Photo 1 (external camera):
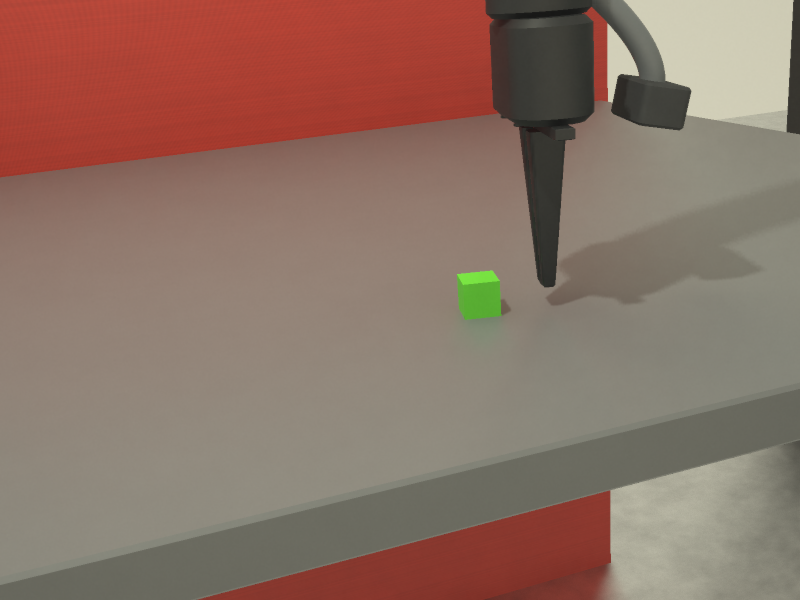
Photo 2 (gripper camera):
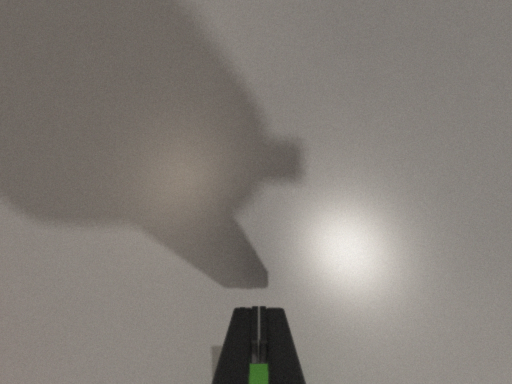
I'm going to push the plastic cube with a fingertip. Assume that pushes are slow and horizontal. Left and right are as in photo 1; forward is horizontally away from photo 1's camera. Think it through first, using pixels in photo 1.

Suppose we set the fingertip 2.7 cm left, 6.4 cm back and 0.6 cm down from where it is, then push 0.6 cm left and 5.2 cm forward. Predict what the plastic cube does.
Center of mass: (478, 294)
Path: (512, 334) to (492, 303)
Looking along the push, its line passes 0.7 cm right of the center of mass.
Pushing on the right turns it counterclockwise.
Answer: It slides, and turns counterclockwise by about 20° (seen from above).
